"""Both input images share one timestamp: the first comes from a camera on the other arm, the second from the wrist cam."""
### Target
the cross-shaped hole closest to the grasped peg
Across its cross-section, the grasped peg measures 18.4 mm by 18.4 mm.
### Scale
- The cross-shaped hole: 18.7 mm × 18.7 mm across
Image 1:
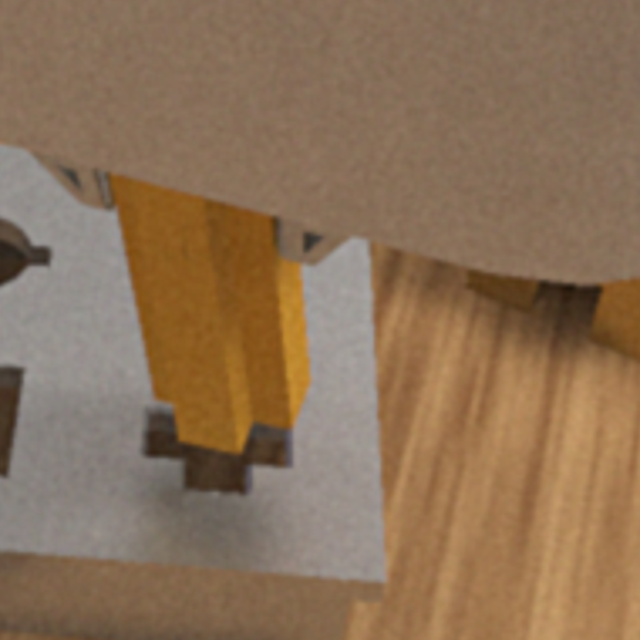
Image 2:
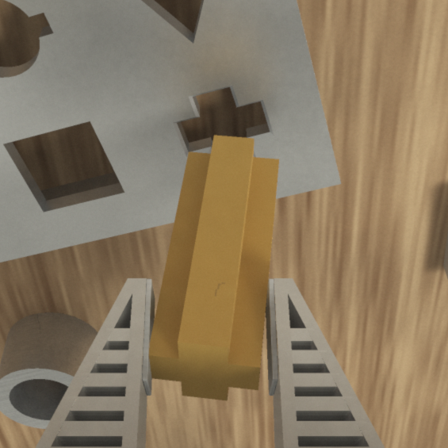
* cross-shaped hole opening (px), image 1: (217, 436)
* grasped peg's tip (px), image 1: (232, 391)
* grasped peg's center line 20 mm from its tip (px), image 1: (217, 287)
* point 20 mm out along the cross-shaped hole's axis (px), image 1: (229, 327)
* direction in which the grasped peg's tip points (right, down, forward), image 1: [0.16, 0.64, 0.75]
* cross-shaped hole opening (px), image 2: (223, 129)
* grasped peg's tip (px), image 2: (233, 168)
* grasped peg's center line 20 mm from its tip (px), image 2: (222, 245)
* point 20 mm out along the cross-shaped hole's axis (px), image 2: (225, 187)
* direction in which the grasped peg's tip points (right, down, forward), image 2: [0.13, -0.76, 0.64]
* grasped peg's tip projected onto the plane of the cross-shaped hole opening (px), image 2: (232, 137)
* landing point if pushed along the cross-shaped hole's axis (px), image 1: (225, 451)
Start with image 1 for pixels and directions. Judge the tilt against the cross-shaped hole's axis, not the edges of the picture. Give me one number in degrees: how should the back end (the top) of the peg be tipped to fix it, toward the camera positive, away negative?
-7°
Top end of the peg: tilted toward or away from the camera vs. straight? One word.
toward
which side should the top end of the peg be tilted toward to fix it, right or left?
right
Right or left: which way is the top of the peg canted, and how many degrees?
Left, 9 degrees
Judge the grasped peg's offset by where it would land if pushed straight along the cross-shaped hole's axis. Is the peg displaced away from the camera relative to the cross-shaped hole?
No
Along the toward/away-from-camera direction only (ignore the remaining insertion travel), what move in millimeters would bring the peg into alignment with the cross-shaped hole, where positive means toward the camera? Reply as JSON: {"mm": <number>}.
{"mm": -2.5}
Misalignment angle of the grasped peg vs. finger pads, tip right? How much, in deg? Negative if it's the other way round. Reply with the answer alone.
+7
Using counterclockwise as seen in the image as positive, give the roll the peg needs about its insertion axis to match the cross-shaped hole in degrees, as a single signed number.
17
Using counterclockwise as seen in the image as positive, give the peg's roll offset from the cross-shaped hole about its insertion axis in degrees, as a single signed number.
-17
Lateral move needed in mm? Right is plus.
-1.3 mm
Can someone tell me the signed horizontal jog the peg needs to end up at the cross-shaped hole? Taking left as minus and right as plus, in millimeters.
-1.3 mm
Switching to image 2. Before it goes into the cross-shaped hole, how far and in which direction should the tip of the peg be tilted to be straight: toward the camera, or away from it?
9° away from the camera
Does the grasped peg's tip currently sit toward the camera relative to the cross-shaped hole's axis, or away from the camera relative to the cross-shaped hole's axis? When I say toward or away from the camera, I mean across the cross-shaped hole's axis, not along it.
away
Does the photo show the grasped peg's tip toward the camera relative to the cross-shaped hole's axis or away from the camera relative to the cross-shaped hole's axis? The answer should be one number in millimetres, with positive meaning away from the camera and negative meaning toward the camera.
+2.2
